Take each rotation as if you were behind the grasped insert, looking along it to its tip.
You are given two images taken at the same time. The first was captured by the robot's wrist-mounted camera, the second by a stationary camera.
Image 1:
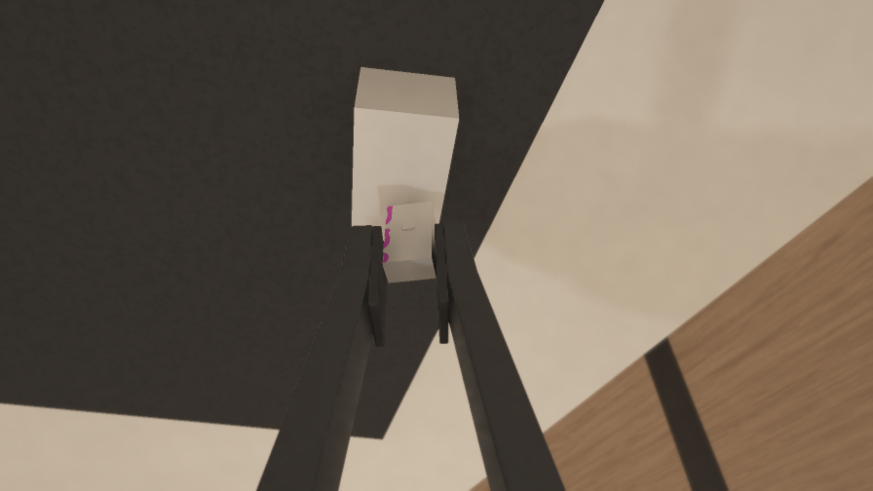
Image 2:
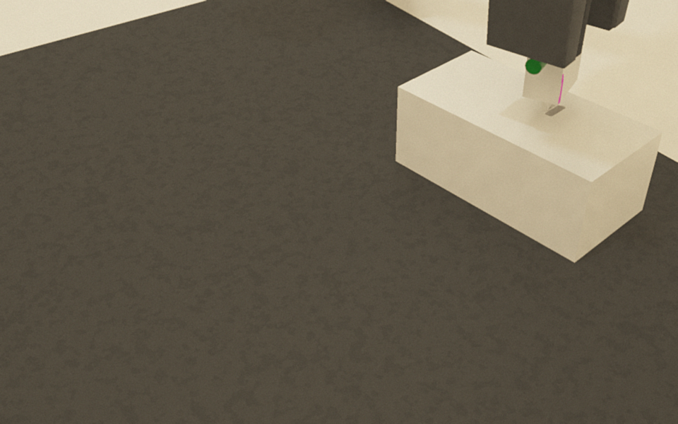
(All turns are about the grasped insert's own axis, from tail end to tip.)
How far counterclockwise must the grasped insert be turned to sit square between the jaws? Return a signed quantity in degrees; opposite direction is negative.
-7
